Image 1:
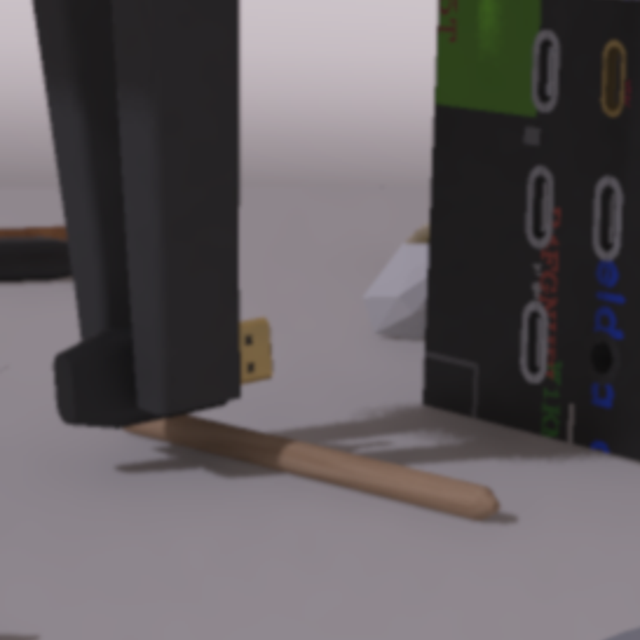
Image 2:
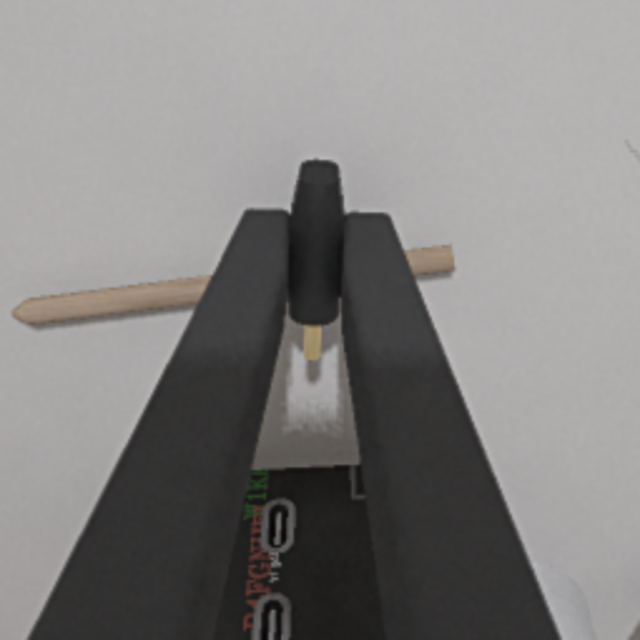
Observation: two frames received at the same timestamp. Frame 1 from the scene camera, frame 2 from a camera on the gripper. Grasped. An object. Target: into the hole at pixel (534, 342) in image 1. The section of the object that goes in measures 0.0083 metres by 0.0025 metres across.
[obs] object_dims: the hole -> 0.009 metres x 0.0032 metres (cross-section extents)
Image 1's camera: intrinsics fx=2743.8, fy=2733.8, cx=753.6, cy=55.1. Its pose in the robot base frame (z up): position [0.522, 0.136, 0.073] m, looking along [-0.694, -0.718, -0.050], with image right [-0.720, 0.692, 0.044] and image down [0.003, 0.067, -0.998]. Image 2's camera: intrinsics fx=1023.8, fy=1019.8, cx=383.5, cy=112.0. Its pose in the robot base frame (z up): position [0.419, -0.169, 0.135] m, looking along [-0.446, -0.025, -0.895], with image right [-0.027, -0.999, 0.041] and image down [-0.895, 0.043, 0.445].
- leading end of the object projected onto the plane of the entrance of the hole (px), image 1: (498, 326)

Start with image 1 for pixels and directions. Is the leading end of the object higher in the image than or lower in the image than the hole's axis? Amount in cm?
0.3 cm higher

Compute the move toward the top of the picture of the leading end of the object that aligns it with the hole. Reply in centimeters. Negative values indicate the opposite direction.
-0.3
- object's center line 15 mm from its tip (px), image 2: (315, 256)
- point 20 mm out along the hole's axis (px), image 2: (268, 435)

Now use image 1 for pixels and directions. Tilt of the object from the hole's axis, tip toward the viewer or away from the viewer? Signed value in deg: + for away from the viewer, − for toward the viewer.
-7

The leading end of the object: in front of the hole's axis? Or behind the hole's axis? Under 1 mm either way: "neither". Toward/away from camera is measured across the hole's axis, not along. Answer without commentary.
behind

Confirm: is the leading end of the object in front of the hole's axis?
no
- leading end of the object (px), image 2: (312, 346)
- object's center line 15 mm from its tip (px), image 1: (162, 369)
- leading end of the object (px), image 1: (268, 347)
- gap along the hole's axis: 3.8 cm
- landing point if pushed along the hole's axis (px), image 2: (325, 528)
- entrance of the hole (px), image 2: (277, 525)
